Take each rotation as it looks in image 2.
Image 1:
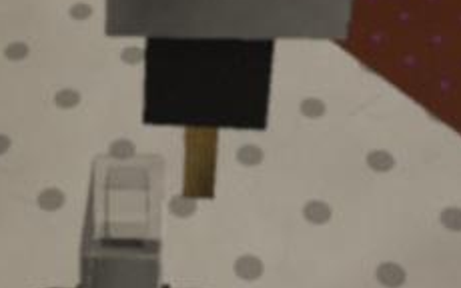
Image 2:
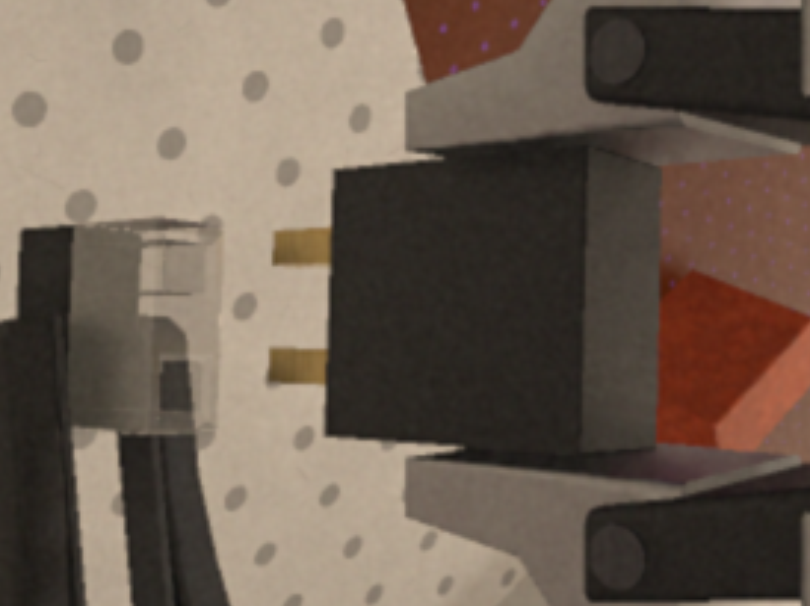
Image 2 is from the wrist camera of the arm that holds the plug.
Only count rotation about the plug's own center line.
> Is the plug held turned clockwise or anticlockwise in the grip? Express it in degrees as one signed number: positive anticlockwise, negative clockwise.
-3
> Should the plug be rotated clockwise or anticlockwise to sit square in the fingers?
Anticlockwise
